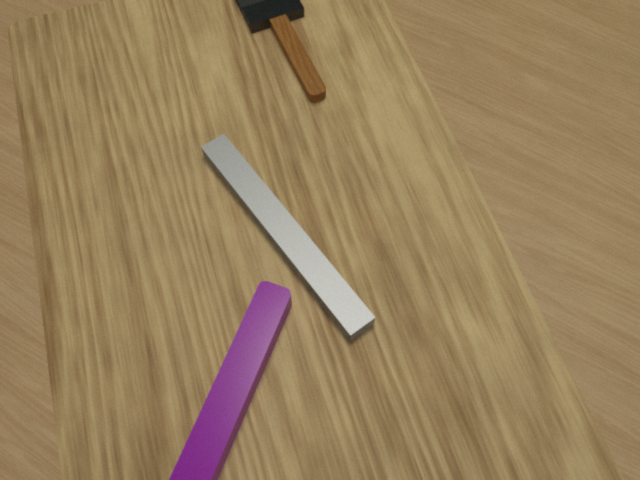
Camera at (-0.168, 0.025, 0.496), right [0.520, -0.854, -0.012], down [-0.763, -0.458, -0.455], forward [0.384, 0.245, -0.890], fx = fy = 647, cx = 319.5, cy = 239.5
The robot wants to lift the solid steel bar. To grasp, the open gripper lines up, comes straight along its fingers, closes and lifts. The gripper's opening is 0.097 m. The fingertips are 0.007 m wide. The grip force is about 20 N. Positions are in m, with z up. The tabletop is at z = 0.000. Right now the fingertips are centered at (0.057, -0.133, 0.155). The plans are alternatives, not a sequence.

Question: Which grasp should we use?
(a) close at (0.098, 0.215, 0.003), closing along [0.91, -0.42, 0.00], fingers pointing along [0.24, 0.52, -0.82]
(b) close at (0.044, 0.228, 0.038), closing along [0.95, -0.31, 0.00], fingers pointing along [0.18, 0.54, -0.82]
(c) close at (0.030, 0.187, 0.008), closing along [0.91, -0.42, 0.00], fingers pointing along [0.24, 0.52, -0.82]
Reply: (c)
